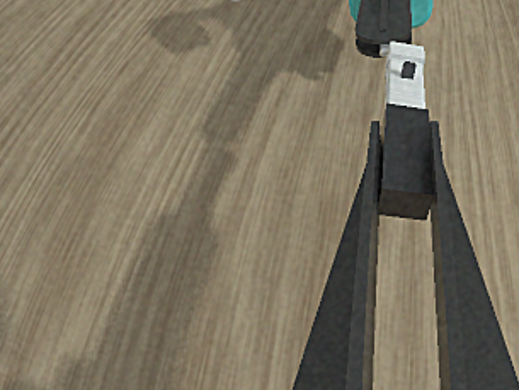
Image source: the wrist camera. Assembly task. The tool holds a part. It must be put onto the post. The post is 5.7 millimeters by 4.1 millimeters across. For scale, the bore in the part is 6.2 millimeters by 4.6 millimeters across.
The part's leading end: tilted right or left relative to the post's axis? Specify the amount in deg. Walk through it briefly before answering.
Leading end at x=404, y=56
50 mm back along its center line: x=404, y=137
If it were straight, that would be at x=404, y=135
The difference has a component of 0.1 px right
At about 3.28 px/mm, that's 0.1 / 3.28 = 0.0 mm
Its tail end leans asin(0.0 / 50) = 0° that way
=> 0°
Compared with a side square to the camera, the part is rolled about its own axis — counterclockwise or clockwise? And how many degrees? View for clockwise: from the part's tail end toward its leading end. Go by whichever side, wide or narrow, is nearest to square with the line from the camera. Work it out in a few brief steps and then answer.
Across its leading end, its midline runs from x=387, y=53 to x=421, y=59
Square to the camera, that would run from x=387, y=56 to x=421, y=56
So it's rolled about 11° clockwise
=> clockwise, 11°
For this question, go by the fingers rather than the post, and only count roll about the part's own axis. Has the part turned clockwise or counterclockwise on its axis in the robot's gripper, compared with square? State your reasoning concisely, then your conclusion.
Across its leading end, its midline runs from x=387, y=53 to x=421, y=59
Square in the fingers, that would run from x=387, y=56 to x=421, y=56
So it's rolled about 11° clockwise
=> clockwise
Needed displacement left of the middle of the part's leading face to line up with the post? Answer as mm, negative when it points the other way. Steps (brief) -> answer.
Leading end at x=404, y=56, post at x=386, y=54
Gap along the axis ≈ 2.0 mm
Pushed straight on, it lands at x=404, y=54
Its miss has a component of 17.7 px right
Scale that way ≈ 2.52 px/mm
Offset = 17.7 / 2.52 = 7.0 mm
=> 7.0
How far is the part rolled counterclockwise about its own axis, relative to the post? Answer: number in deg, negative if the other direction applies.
-11
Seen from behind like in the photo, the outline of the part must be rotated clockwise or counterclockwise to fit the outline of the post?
counterclockwise
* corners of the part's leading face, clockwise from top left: x=390, y=40, x=424, y=46, x=418, y=72, x=385, y=66
